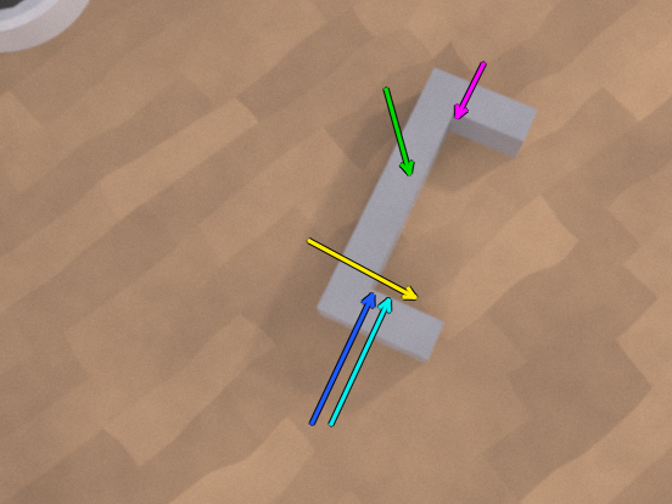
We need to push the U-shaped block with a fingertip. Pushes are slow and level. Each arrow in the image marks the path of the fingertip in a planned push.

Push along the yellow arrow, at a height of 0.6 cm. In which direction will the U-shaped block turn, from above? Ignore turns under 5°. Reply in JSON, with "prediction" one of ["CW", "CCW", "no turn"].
{"prediction": "CCW"}
